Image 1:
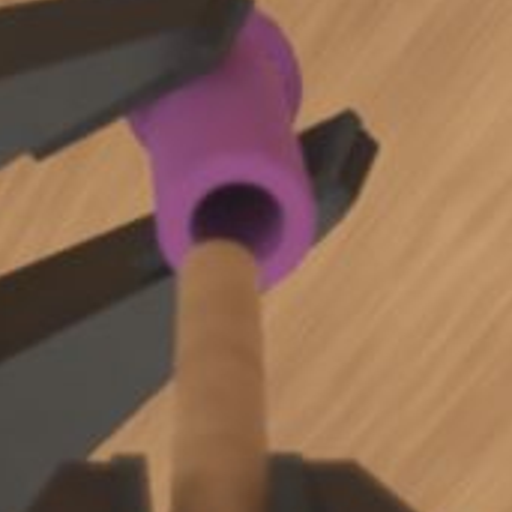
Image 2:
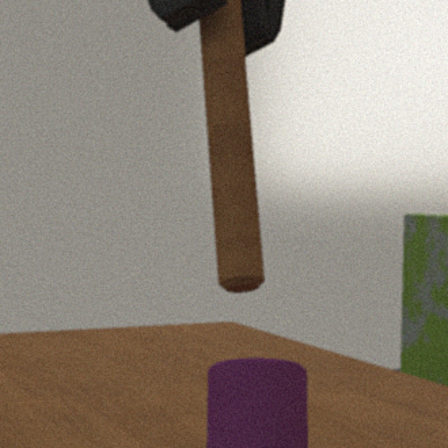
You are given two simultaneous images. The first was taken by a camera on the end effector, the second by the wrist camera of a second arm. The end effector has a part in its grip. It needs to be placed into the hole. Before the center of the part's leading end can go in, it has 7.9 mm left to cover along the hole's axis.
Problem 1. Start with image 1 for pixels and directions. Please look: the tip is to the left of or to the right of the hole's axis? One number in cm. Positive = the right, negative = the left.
-0.16
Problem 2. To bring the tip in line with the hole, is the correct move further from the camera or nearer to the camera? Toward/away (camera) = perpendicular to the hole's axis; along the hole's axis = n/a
Further
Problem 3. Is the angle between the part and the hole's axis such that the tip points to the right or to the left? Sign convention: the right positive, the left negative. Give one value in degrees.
4
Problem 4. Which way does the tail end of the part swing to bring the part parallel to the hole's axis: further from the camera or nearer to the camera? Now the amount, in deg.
3 degrees further
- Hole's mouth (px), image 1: (237, 225)
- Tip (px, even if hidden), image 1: (219, 273)
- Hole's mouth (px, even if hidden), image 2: (257, 367)
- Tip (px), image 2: (242, 288)
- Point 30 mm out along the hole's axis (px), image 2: (257, 94)
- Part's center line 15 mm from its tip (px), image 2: (231, 150)
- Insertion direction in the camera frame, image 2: [-0.02, 0.96, -0.29]
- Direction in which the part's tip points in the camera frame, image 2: [0.06, 0.96, -0.27]
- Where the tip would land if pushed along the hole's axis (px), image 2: (241, 365)
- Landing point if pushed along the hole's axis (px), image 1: (210, 216)
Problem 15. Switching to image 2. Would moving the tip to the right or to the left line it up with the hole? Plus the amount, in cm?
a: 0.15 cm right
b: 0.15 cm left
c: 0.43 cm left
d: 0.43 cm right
a
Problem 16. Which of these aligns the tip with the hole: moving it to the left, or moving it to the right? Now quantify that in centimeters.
0.15 cm right
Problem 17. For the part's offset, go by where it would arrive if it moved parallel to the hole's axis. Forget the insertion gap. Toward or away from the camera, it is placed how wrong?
Too much toward the camera
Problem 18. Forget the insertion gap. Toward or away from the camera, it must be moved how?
Away from the camera
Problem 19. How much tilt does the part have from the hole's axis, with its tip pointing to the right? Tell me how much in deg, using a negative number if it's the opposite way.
5
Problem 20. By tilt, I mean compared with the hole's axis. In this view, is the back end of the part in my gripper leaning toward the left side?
Yes
